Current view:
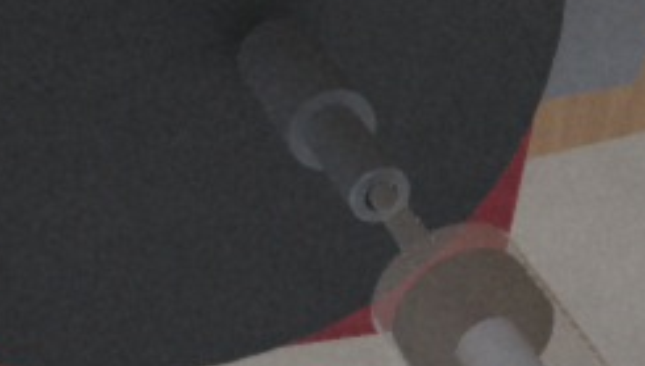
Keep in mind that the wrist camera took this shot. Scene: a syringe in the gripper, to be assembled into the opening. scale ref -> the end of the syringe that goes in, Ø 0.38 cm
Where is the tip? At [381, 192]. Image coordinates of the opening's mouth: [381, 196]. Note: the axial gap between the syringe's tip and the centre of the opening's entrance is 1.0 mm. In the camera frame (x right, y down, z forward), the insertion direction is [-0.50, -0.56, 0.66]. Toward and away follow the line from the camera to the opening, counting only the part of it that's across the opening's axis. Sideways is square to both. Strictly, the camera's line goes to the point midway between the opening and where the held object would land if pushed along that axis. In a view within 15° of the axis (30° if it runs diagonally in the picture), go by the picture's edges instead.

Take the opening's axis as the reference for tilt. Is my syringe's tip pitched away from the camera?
No.
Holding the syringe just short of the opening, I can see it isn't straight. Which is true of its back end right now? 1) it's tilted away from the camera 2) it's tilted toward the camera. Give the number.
1
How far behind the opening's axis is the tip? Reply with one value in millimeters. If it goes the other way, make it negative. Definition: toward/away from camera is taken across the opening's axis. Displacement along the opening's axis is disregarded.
-1.3
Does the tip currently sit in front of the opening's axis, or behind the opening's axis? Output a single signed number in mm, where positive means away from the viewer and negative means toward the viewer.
-1.3
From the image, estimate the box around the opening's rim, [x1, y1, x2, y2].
[364, 181, 397, 211]
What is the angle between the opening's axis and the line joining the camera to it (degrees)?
38 degrees
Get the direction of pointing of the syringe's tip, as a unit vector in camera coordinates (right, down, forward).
[-0.50, -0.61, 0.62]
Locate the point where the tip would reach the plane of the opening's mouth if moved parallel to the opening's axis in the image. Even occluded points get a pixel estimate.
[378, 188]
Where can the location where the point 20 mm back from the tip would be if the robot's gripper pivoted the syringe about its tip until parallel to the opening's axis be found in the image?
[452, 288]
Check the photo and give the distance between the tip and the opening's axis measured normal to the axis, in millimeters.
1.3 mm
